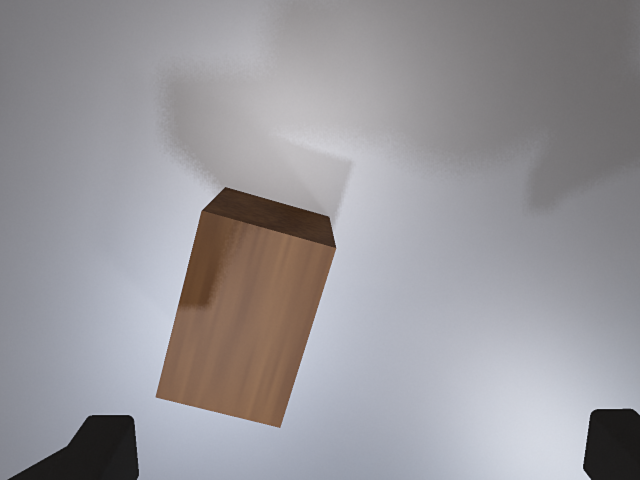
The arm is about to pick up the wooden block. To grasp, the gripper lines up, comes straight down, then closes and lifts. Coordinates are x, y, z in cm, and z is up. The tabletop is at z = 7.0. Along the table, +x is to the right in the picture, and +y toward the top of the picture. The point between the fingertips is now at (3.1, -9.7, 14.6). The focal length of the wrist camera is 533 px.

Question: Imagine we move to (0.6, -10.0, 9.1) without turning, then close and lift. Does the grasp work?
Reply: Yes.

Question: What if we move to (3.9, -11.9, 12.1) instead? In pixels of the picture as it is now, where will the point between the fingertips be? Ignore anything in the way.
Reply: (383, 459)
